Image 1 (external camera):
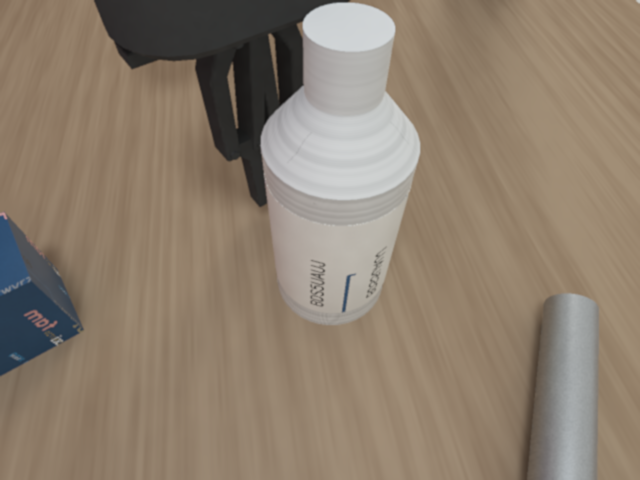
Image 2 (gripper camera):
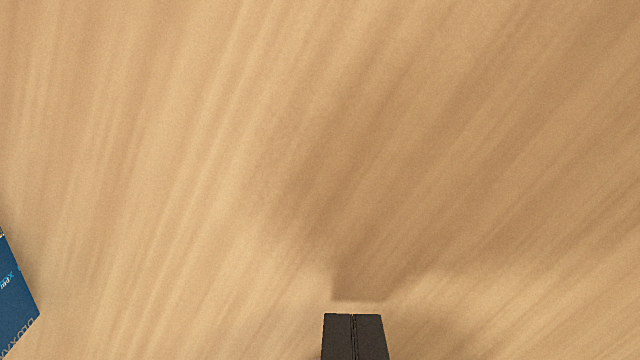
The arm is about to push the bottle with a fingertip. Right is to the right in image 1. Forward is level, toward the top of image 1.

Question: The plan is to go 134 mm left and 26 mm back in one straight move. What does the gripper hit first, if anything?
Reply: Nothing
